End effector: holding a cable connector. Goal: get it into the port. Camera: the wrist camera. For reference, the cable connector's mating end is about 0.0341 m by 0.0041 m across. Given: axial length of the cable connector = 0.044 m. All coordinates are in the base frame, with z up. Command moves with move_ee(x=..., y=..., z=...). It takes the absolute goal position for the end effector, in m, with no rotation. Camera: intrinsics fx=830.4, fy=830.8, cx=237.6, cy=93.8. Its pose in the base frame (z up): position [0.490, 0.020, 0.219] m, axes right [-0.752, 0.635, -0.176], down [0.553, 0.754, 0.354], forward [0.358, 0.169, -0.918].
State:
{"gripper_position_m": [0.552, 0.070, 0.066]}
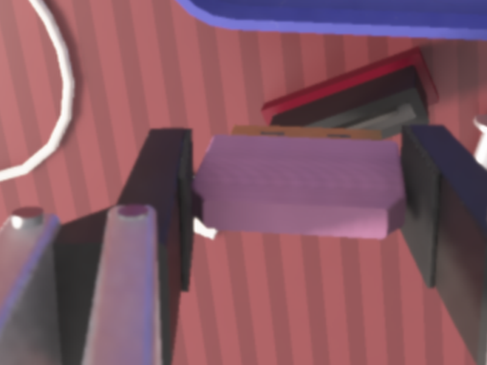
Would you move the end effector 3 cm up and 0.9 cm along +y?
move_ee(x=0.552, y=0.079, z=0.096)
